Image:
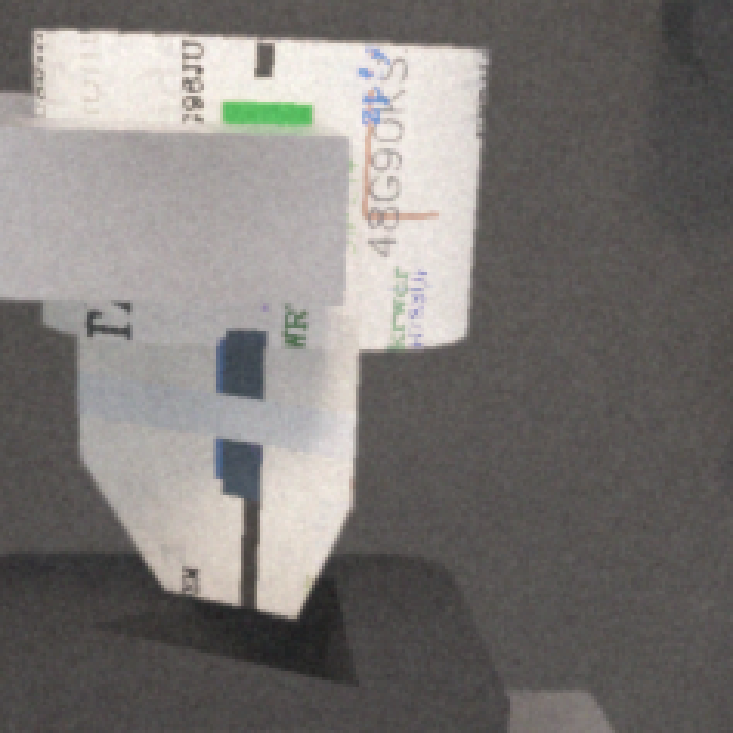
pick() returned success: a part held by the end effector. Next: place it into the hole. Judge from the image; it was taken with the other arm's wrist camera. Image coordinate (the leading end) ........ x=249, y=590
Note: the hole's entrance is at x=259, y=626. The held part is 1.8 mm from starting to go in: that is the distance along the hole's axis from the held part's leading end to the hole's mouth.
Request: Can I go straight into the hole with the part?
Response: Not yet. Shift the part 1.1 mm right and 5.3 mm towards the camera. Then push it straight in.

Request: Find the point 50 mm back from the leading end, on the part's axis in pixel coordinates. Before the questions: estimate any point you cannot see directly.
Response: x=261, y=71

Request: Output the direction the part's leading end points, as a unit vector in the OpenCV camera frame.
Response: [-0.04, 0.92, 0.38]

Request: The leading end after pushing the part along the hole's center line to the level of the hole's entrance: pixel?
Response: x=249, y=606
